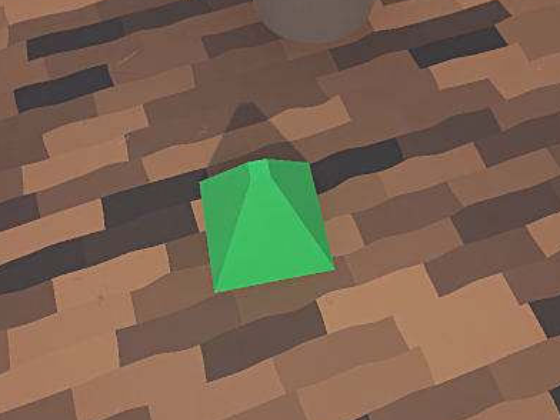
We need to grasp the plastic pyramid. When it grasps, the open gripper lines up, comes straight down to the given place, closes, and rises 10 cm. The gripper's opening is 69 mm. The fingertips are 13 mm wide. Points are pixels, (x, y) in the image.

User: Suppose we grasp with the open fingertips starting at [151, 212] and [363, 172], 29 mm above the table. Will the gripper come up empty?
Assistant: No.
